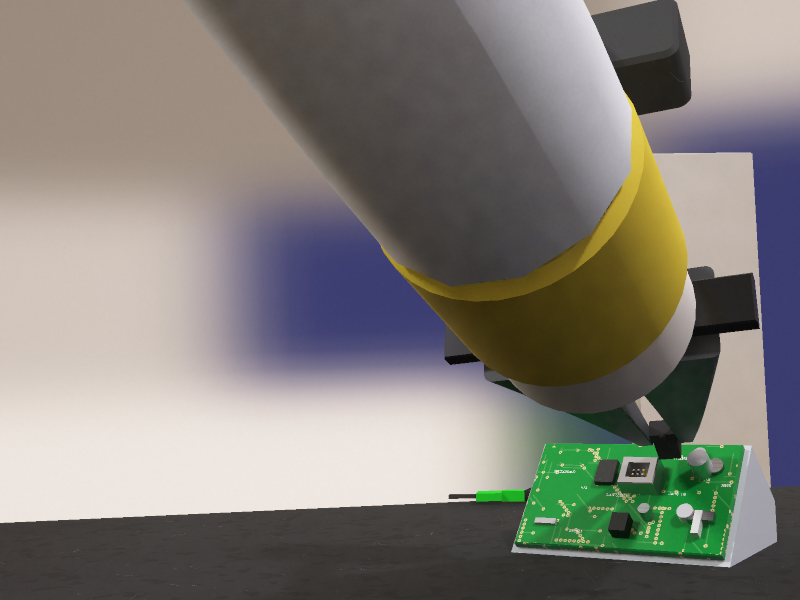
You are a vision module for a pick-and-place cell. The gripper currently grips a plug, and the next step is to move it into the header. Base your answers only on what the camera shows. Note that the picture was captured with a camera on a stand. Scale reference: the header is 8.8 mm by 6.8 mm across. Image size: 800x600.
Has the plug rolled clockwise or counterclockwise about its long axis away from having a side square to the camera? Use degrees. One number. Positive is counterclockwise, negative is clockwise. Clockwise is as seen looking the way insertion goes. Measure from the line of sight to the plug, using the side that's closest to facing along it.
-15

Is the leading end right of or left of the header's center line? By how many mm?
14.2 mm right
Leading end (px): (670, 452)
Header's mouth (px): (637, 469)
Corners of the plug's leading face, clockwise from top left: (659, 446), (681, 444), (681, 458), (659, 460)
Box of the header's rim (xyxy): [624, 462, 650, 477]
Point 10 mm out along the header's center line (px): (629, 454)
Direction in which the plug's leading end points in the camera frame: [0.35, 0.69, 0.63]

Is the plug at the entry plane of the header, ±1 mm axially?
Yes
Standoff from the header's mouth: 0.7 mm
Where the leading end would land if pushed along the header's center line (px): (671, 453)
